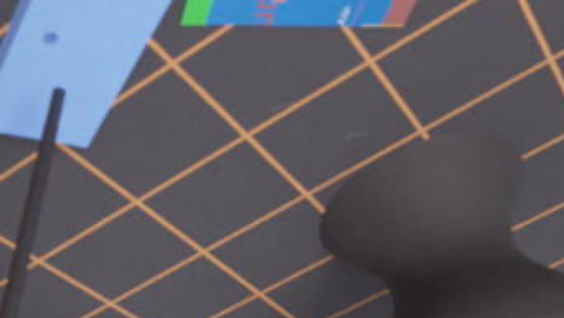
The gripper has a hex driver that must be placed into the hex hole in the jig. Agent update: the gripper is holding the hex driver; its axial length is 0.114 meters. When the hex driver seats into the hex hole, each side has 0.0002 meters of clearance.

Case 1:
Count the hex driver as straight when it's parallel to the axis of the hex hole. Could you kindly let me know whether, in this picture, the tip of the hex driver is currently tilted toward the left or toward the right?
The tip is tilted toward the right.
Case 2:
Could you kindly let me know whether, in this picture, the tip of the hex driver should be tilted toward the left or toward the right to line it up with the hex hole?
The tip should be tilted toward the left.
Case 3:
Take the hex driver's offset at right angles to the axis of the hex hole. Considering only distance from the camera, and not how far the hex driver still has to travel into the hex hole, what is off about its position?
It is too far from the camera
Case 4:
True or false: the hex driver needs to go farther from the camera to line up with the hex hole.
False
